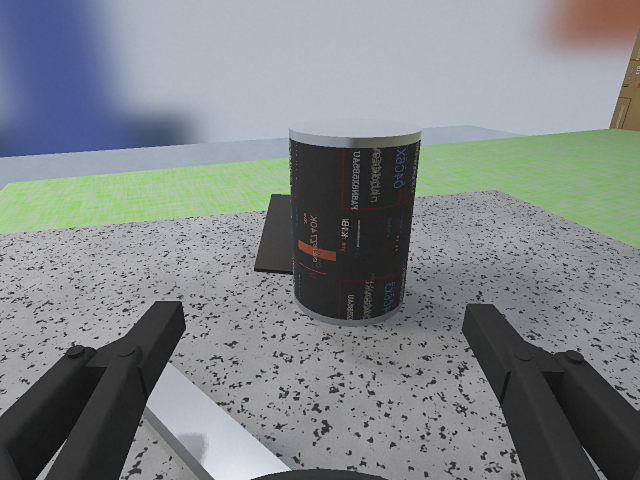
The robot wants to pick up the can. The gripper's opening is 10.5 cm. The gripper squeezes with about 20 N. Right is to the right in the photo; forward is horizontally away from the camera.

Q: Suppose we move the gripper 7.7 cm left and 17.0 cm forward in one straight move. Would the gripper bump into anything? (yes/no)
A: yes

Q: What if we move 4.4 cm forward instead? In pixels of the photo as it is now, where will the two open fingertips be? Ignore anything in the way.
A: (213, 261) and (432, 262)

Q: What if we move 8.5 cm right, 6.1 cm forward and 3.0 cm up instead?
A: (388, 191) and (604, 192)

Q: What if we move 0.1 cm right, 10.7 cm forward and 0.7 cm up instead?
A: (240, 205) and (409, 206)

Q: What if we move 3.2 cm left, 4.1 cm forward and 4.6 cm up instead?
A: (124, 169) and (371, 170)

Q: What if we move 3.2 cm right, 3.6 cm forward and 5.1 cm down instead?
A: (283, 356) and (487, 358)

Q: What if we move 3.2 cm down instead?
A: (195, 380) and (451, 383)

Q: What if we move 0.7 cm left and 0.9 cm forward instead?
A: (174, 302) and (439, 304)

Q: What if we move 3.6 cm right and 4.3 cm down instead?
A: (283, 400) and (533, 403)
